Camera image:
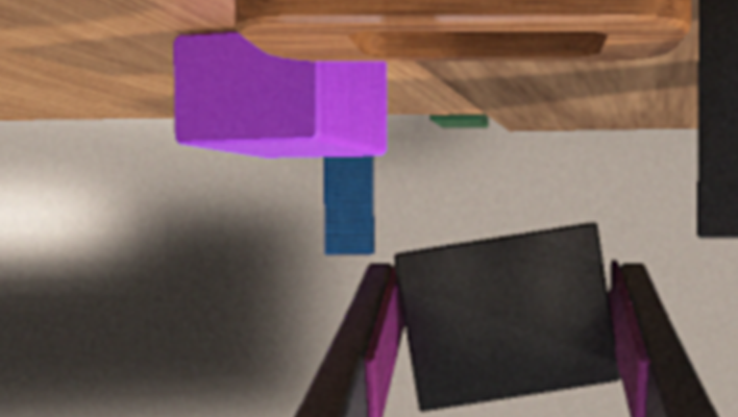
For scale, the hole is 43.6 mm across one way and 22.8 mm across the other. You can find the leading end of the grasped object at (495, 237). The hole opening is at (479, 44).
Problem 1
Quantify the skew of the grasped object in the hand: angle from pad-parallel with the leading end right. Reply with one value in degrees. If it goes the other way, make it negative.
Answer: -9
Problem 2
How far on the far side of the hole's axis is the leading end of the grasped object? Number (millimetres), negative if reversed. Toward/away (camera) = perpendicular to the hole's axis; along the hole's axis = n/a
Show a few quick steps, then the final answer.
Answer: Leading end at (495, 237), hole at (479, 44)
Gap along the axis ≈ 33.6 mm
Pushed straight in, it lands at (495, 50)
Its miss has a component of 5.0 px away from the camera
Scale that way ≈ 1.11 px/mm
Offset = 5.0 / 1.11 = 4.5 mm
Answer: 4.5
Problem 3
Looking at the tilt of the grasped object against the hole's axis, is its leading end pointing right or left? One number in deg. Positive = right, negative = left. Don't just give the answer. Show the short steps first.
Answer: Leading end at (495, 237)
20 mm back along its center line: (512, 345)
If it were straight, that would be at (495, 346)
The difference has a component of 17.1 px right
At about 5.48 px/mm, that's 17.1 / 5.48 = 3.1 mm
Its back end leans asin(3.1 / 20) = 9° that way, so its leading end points left
Answer: -9
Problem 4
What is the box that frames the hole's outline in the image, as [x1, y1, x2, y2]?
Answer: [343, 30, 610, 57]
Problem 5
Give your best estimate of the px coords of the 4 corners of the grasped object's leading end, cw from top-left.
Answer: (395, 253), (403, 251), (588, 222), (595, 221)
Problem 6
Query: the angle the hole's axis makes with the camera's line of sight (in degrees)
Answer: 79°
